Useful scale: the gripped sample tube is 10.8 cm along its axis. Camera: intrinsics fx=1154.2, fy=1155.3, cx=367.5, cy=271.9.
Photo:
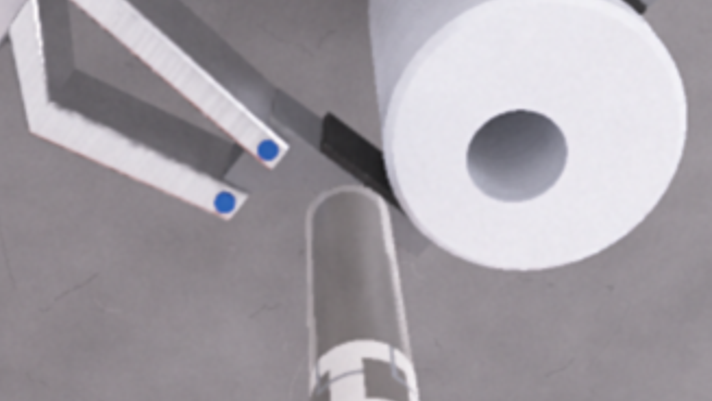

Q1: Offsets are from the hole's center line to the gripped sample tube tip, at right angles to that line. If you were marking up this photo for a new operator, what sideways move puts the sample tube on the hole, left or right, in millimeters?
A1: Right, 34.1 mm
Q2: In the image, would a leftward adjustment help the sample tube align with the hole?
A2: No
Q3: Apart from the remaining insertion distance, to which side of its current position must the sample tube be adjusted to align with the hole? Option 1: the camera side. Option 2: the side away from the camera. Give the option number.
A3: 1
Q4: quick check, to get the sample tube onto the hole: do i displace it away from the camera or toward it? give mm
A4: toward the camera, 3.7 mm
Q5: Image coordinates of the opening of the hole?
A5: (516, 157)
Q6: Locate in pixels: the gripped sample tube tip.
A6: (347, 218)
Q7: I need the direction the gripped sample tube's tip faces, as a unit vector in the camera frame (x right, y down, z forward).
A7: [-0.06, -0.51, 0.86]
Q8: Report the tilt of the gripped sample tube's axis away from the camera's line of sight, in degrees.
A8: 28
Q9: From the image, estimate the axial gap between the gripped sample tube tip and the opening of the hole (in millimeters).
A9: 4.7
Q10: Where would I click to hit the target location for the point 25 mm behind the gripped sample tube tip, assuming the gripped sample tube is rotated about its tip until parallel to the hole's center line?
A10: (350, 286)
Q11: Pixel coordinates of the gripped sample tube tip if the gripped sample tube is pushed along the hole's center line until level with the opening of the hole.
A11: (347, 207)
